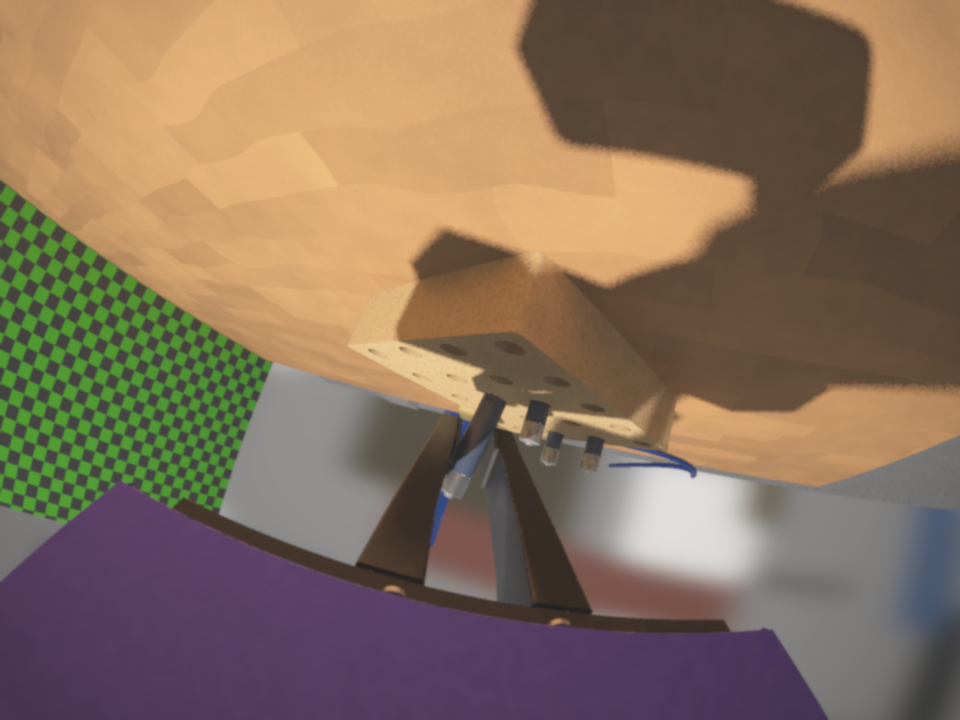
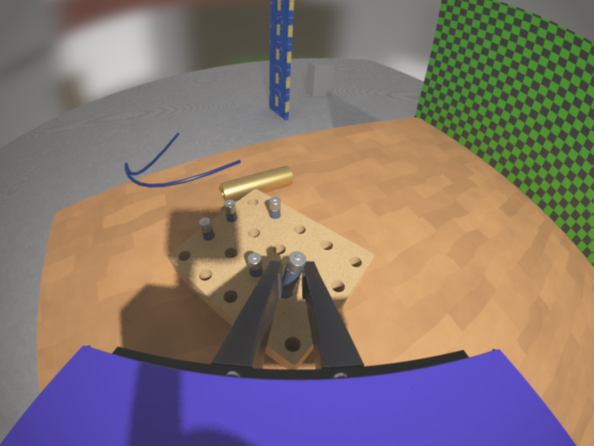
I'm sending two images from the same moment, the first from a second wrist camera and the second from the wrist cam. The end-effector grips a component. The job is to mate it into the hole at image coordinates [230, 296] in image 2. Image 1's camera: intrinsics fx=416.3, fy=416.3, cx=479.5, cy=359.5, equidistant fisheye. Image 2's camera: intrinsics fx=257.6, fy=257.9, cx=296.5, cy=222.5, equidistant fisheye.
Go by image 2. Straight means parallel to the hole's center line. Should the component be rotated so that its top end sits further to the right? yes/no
no

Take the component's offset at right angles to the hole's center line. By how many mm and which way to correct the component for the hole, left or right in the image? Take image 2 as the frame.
41 mm left

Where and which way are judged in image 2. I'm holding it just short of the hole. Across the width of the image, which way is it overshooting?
To the right.

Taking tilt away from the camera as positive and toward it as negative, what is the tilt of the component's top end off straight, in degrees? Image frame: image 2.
-3°

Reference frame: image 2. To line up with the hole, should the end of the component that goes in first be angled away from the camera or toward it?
toward

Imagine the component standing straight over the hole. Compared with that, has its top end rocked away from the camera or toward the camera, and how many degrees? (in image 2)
Toward the camera, 3 degrees.
